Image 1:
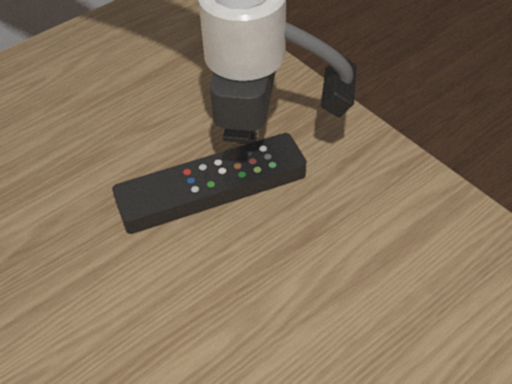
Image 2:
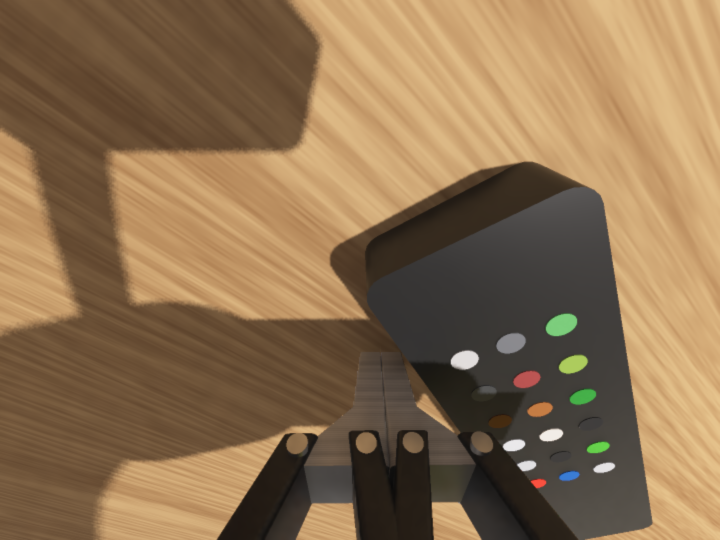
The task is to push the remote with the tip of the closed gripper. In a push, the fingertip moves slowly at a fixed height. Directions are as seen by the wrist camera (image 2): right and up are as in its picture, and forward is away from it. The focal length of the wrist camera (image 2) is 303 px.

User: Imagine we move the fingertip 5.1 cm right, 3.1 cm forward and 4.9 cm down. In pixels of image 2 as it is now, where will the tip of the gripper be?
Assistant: (494, 462)

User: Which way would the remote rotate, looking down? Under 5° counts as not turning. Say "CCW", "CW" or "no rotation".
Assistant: no rotation

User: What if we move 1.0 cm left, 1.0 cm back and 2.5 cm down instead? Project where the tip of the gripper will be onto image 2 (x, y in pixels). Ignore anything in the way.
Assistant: (347, 471)
